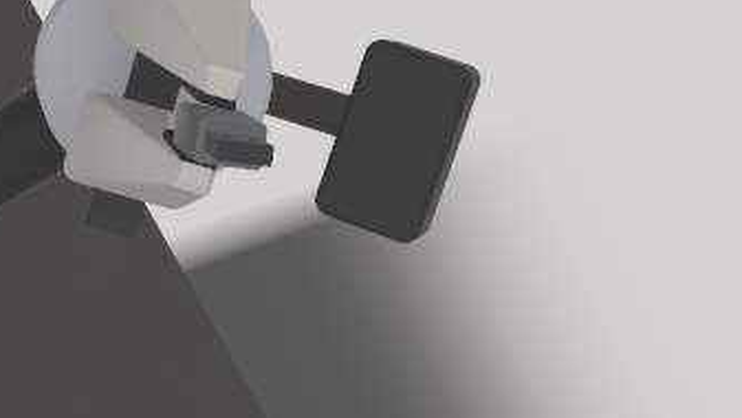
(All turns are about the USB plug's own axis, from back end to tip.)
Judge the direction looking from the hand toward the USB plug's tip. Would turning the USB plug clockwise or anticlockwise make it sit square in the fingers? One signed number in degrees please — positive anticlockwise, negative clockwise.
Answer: 8

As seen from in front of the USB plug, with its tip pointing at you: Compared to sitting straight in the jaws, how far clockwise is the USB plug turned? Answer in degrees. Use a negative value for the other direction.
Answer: -8
